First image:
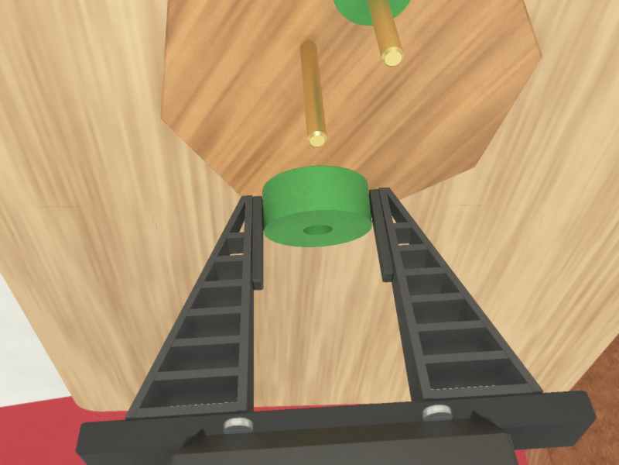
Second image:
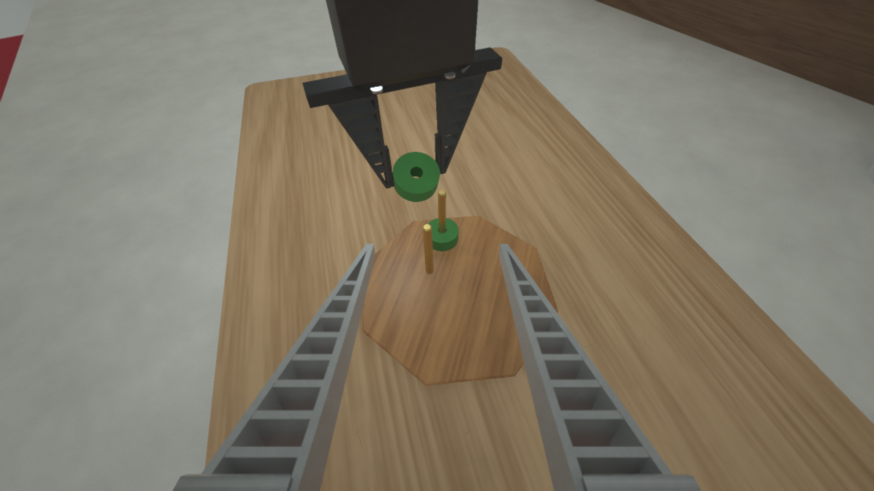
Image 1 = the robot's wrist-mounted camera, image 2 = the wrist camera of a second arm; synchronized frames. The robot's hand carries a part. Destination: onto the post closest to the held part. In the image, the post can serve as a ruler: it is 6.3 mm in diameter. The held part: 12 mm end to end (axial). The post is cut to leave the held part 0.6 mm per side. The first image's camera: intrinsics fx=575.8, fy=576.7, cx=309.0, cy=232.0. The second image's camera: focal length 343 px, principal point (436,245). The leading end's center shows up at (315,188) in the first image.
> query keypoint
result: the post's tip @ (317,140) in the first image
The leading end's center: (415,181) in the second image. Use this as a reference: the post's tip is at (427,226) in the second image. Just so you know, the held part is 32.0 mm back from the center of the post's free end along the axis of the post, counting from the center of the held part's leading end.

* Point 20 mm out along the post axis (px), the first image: (321,185)
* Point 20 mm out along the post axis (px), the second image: (425,206)
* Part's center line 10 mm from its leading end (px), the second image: (416,173)
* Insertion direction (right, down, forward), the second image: [0.02, 0.61, 0.79]
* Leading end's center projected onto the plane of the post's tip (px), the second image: (418,216)
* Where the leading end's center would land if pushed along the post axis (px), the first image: (308,113)

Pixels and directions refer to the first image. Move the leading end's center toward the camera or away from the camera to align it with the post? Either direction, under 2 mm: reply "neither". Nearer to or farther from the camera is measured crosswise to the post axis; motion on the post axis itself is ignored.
Away

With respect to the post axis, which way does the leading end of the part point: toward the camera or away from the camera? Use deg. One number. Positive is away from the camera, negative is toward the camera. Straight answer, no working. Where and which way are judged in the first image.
-21.6

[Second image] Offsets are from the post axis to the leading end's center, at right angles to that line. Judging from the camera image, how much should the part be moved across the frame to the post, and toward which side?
5 mm toward the right

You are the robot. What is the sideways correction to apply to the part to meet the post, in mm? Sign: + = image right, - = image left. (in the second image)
+5 mm
